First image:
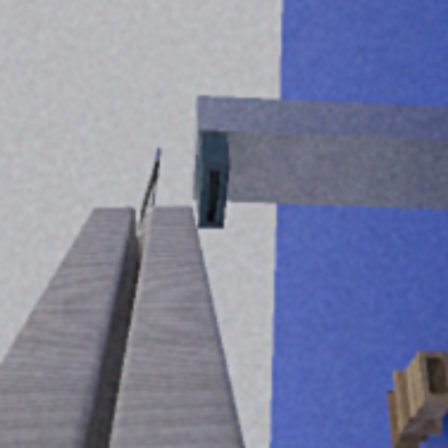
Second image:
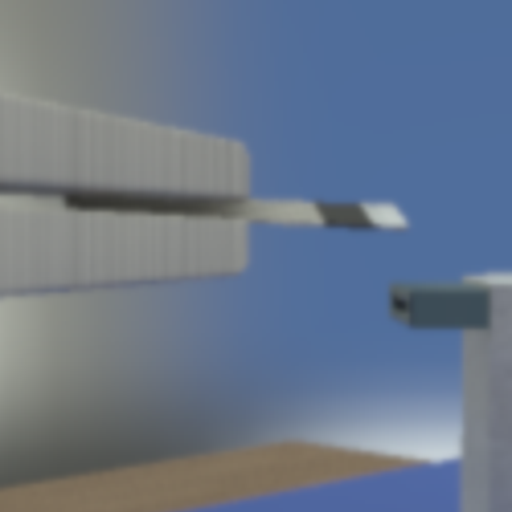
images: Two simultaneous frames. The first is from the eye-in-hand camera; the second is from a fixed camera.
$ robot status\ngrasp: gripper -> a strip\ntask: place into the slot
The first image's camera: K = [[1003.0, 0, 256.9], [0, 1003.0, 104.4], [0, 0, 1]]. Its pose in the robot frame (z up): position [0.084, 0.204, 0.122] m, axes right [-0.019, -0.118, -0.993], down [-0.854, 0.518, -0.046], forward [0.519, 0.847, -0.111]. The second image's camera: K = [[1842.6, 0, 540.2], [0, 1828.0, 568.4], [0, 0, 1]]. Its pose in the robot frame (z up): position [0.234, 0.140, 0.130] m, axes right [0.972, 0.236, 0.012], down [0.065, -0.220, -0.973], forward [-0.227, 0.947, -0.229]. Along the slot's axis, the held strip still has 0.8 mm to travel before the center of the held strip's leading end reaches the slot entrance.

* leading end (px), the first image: (151, 172)
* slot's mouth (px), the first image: (213, 197)
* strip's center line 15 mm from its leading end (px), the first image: (145, 224)
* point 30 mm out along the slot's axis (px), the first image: (220, 312)
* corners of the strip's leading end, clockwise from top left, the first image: (157, 147), (161, 148), (146, 196), (142, 195)
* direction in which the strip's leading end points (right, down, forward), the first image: [-0.03, -0.49, 0.87]
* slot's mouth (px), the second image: (398, 305)
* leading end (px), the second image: (400, 218)
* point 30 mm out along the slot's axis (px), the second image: (156, 308)
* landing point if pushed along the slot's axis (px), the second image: (406, 218)
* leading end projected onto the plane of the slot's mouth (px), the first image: (151, 169)
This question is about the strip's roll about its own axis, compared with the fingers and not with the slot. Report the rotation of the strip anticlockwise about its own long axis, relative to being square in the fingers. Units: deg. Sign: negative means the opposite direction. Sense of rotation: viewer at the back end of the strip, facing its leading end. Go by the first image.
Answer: -17
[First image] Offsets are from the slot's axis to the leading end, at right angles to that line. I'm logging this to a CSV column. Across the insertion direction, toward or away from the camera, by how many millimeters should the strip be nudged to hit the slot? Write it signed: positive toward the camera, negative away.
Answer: -6.1
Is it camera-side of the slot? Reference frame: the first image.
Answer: Yes.
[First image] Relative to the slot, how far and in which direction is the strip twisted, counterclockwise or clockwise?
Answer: It's twisted 11° clockwise.
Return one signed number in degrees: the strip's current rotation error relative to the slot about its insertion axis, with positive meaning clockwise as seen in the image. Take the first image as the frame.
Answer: 11
